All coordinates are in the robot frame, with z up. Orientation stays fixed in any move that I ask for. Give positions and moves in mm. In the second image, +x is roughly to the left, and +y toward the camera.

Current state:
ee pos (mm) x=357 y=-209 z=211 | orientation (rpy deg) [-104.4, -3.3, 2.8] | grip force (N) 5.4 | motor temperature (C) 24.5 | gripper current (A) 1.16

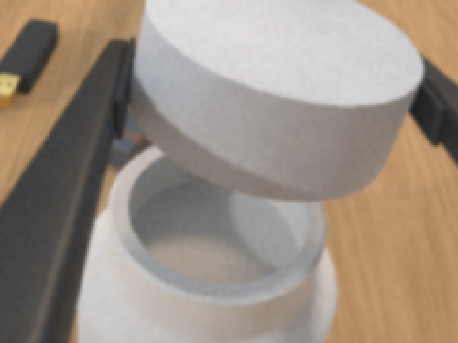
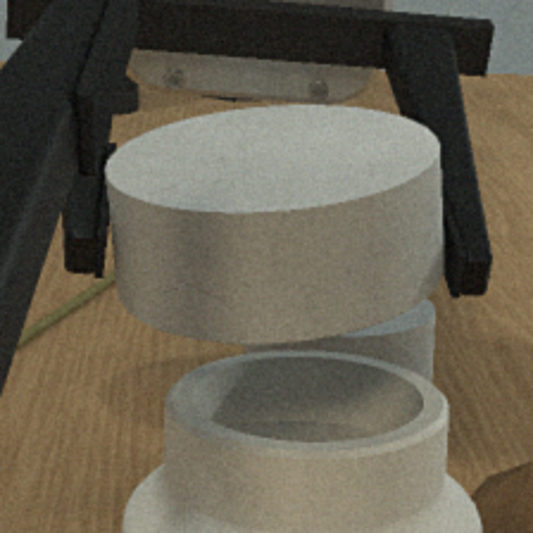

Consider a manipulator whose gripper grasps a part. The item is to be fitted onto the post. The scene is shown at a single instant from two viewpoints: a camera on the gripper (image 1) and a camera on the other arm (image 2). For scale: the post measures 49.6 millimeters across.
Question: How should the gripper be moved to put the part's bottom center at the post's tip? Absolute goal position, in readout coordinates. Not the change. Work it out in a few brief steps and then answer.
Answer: Now at x=357 y=-209 z=211
Move by x=-6 y=-5 z=-24
x: 357 - 6 = 351
y: -209 - 5 = -214
z: 211 - 24 = 187
=> x=351 y=-214 z=187
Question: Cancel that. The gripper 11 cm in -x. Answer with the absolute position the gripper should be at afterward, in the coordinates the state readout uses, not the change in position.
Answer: x=247 y=-209 z=211
